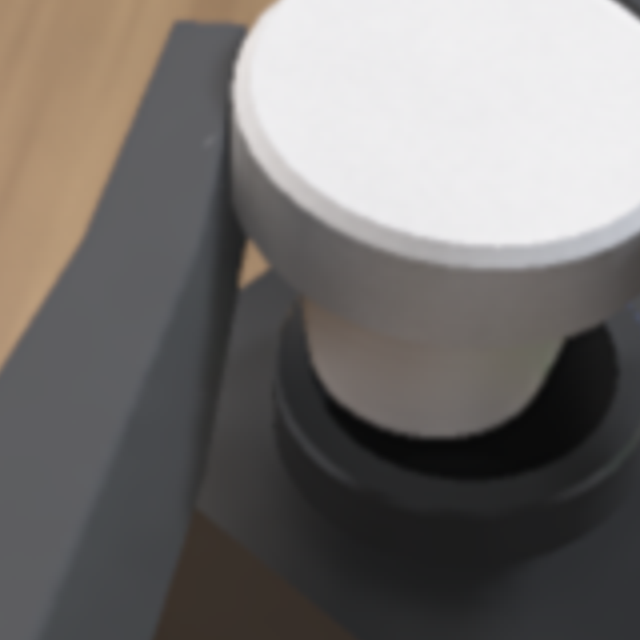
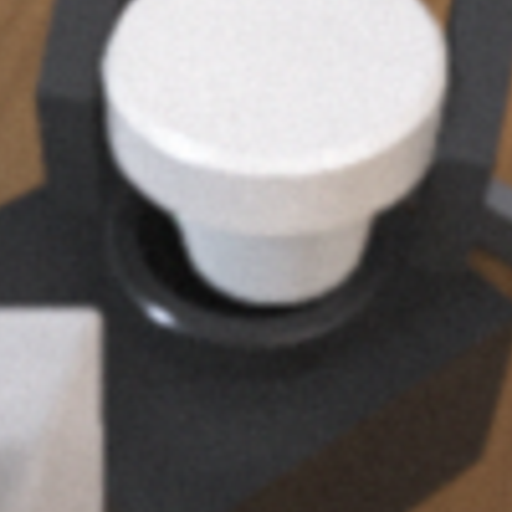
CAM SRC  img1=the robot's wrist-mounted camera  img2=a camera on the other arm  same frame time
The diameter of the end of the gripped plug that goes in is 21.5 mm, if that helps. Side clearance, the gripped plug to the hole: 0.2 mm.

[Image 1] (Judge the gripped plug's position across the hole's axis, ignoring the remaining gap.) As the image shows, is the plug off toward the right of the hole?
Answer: No

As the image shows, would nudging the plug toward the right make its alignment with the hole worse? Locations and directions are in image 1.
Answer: No

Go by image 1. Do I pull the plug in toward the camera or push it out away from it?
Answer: Pull it in toward the camera, 0.6 mm.

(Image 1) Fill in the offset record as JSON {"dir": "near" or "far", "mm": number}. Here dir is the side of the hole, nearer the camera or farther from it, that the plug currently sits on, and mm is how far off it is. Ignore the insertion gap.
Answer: {"dir": "far", "mm": 0.6}

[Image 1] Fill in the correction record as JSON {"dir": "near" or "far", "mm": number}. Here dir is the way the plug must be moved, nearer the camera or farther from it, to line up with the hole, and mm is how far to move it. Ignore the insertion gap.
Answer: {"dir": "near", "mm": 0.6}

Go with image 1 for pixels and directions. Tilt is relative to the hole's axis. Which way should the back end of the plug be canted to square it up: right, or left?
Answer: It should be canted left.

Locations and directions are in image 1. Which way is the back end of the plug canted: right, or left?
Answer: It's canted right.
